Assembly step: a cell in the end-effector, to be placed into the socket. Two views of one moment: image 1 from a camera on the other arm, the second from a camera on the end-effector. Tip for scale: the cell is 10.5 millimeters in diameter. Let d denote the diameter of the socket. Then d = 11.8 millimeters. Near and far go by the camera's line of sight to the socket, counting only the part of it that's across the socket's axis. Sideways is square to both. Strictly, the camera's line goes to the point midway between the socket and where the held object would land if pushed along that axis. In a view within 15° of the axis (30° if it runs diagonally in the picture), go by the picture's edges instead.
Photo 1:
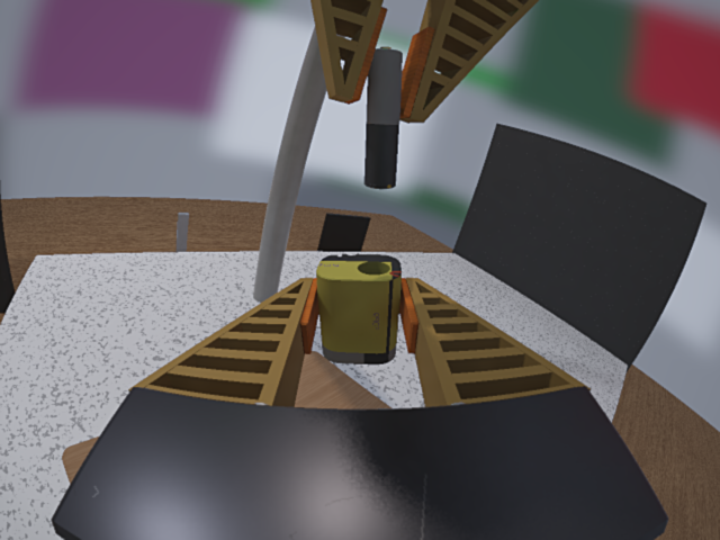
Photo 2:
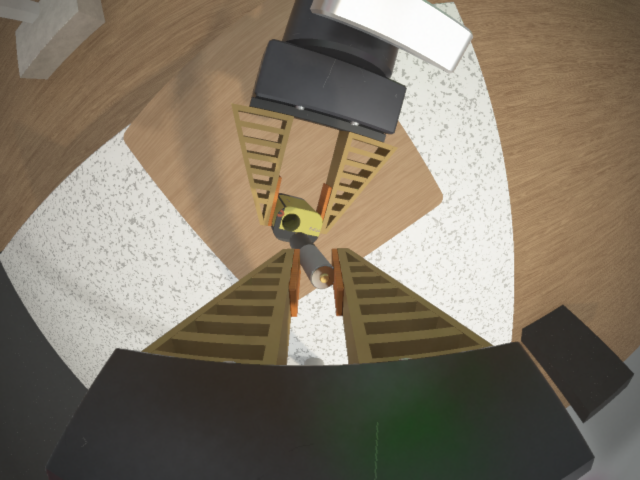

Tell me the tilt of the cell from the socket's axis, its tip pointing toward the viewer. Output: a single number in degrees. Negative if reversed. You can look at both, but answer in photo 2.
-4
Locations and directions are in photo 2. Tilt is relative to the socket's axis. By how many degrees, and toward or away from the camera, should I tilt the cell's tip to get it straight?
4 degrees, toward the camera.
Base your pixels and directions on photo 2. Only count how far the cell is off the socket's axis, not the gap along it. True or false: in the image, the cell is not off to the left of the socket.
False
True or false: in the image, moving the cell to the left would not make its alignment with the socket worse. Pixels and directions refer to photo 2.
False
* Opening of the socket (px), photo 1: [373, 267]
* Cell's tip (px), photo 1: [379, 185]
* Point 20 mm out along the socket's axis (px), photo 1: [374, 213]
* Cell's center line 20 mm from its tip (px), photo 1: [382, 125]
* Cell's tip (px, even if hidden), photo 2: [299, 241]
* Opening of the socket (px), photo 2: [291, 222]
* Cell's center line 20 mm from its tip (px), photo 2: [308, 255]
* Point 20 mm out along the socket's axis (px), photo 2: [298, 234]
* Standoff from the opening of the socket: 29 mm
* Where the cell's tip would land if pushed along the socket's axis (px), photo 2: [288, 223]
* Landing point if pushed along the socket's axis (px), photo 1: [378, 267]
